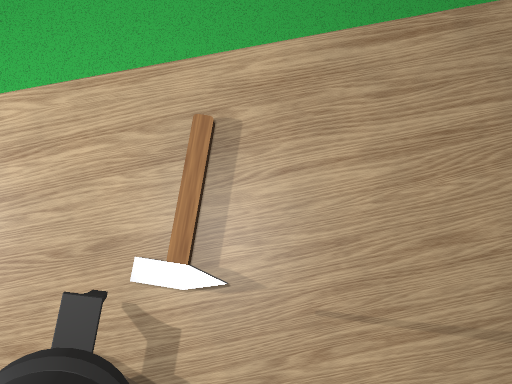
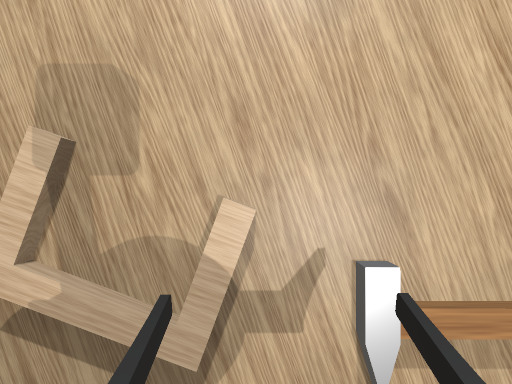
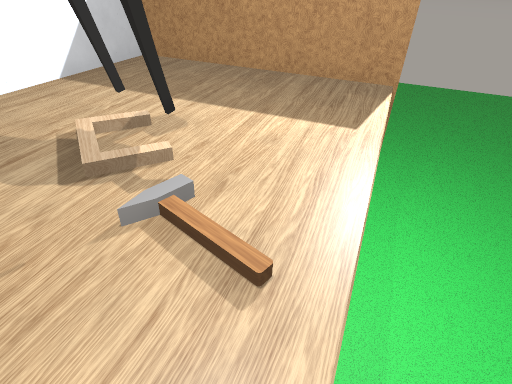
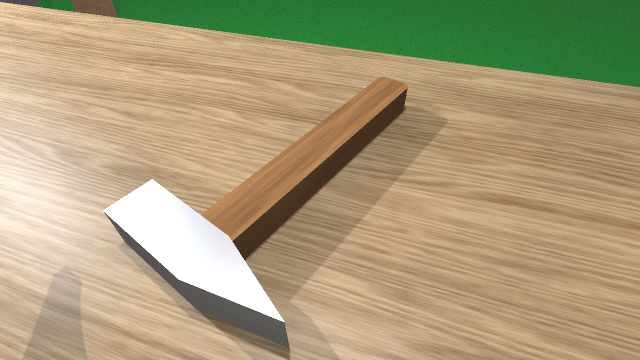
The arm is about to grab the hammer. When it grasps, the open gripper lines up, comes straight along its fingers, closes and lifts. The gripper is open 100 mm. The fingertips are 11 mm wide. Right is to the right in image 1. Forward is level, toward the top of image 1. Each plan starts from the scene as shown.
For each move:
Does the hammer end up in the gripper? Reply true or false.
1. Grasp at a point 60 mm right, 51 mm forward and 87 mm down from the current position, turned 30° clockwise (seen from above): true
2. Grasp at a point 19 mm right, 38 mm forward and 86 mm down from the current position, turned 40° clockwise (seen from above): false
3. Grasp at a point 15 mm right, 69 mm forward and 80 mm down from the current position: true
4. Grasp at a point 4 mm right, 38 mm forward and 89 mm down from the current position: false
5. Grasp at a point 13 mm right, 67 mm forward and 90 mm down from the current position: true
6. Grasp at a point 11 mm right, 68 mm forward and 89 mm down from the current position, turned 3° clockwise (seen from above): true
